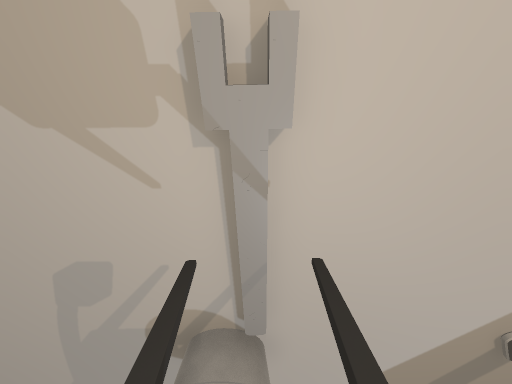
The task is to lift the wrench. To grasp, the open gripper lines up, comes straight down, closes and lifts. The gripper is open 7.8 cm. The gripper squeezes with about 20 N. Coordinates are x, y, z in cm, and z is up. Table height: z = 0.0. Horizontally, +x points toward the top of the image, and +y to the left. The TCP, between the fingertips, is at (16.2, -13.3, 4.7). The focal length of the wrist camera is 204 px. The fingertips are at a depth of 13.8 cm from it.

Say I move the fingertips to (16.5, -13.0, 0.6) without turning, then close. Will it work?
Yes

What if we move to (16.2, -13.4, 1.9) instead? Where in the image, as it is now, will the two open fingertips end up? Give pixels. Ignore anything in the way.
(206, 234) and (304, 233)

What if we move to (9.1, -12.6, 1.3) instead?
(207, 286) and (286, 285)

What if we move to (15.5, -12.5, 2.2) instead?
(195, 243) and (293, 242)
